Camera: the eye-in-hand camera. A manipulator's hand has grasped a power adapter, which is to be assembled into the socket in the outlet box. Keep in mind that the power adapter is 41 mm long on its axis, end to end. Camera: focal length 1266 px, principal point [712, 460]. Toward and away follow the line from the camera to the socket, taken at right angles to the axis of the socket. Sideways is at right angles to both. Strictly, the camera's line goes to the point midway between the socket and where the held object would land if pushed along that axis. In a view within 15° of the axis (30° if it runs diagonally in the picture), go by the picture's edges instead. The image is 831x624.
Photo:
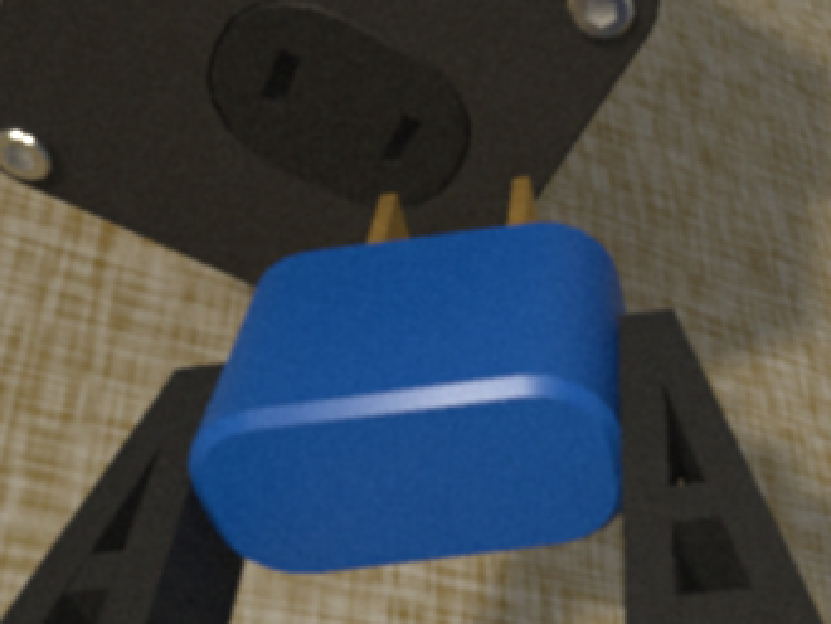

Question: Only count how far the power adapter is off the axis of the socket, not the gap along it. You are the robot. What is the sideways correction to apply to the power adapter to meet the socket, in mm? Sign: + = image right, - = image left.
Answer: -13.8 mm
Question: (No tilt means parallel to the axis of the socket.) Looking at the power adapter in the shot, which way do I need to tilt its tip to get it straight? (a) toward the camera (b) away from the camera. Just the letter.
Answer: a
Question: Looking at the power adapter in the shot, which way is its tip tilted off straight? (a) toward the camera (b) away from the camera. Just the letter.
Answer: b
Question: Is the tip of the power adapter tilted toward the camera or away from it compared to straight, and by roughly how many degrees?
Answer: Away from the camera, 11°
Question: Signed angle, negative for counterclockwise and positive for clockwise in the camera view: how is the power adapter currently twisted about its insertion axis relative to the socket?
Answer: -39°
